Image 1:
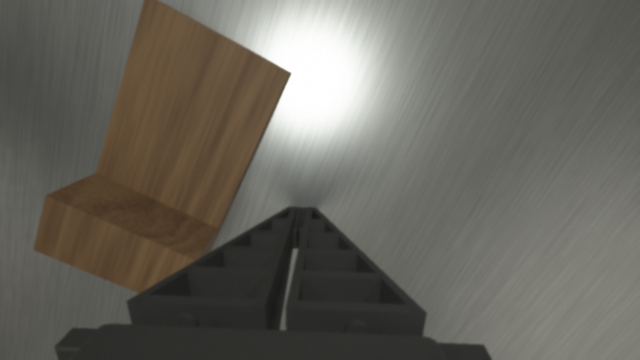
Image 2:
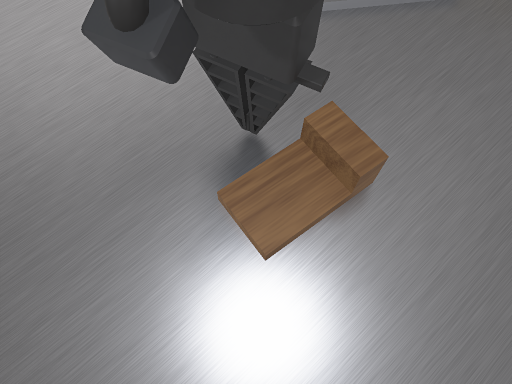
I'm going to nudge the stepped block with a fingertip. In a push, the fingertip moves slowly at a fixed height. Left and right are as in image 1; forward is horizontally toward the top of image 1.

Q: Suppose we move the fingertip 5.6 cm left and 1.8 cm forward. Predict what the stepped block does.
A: It slides along with almost no turn.
